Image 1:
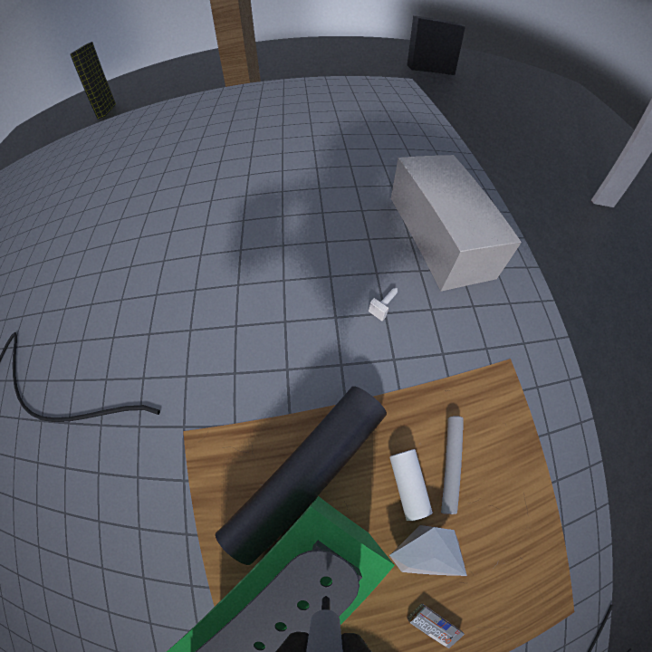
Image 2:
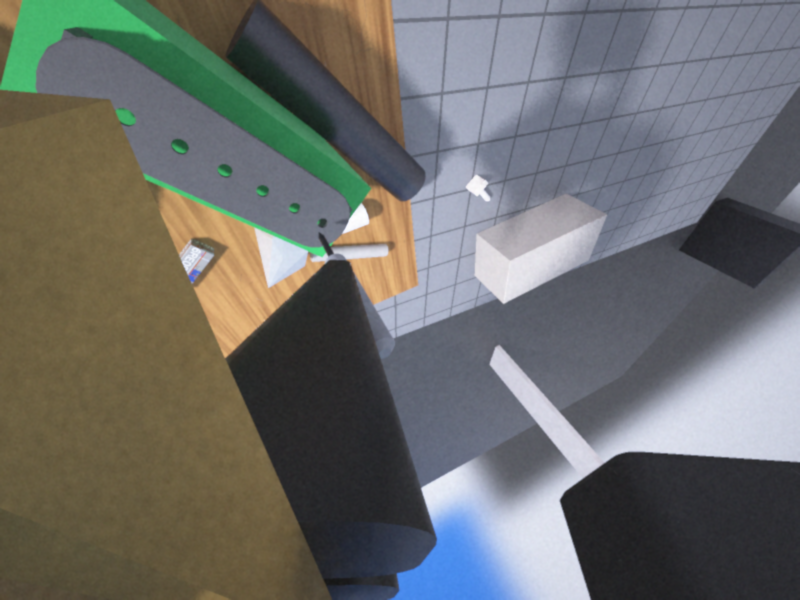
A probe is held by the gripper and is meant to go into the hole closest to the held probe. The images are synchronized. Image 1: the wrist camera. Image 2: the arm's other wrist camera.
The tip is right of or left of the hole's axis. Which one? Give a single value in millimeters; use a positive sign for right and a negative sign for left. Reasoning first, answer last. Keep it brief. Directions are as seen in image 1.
Tip at (326, 596), hole at (326, 581)
Gap along the axis ≈ 7.0 mm
Pushed straight in, it lands at (326, 589)
Its miss has a component of 0.3 px right
Scale that way ≈ 2.81 px/mm
Offset = 0.3 / 2.81 = 0.1 mm
Answer: 0.1
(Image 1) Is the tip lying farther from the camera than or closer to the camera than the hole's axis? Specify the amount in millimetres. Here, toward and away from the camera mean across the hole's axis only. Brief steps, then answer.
Image 1: tip at (326, 596), hole at (326, 581)
Image 2: tip at (318, 232), hole at (322, 223)
Let g be the gap along the axis, d the offset away from image 1's camera, and s the offset to the right in image 1
s ≈ 0.1 mm
In image 1 it looks 5.5 mm out along the axis: 0.31 g + 0.95 d = 5.5
In image 2 it looks 2.5 mm out along the axis: 0.51 g - 0.34 d + 0.79 s = 2.5
Solving: g = 7.1 mm, d = 3.5 mm
Answer: 3.5 mm farther
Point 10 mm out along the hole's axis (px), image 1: (325, 590)
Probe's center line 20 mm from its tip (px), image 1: (325, 618)
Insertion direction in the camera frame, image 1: [0.01, 0.46, 0.89]
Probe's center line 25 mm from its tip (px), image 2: (337, 267)
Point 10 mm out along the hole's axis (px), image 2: (329, 234)
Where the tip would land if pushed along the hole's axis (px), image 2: (314, 224)
